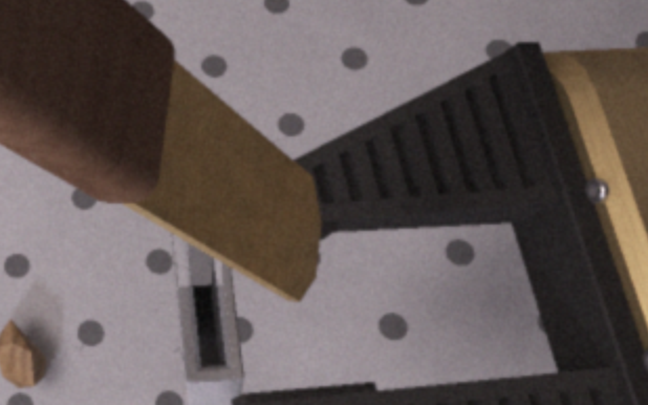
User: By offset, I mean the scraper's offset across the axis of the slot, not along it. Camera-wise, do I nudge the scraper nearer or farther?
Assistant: nearer
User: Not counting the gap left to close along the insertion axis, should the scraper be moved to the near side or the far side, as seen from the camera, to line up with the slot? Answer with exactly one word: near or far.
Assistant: near
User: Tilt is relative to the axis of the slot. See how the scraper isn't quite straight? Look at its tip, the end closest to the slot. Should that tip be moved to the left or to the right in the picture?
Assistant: Left
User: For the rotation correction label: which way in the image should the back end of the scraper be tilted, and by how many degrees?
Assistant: Right, 21°
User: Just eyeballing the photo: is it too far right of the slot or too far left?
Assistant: It's too far right.
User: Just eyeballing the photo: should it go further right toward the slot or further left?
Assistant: It should go further left.
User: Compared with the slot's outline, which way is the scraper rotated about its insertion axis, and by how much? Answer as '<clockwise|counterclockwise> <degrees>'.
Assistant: clockwise 14
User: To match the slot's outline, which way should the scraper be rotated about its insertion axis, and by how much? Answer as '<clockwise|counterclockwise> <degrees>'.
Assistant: counterclockwise 14
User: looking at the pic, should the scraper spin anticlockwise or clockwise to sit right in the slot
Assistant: anticlockwise
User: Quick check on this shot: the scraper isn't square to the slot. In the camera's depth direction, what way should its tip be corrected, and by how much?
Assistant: Toward the camera, 6°
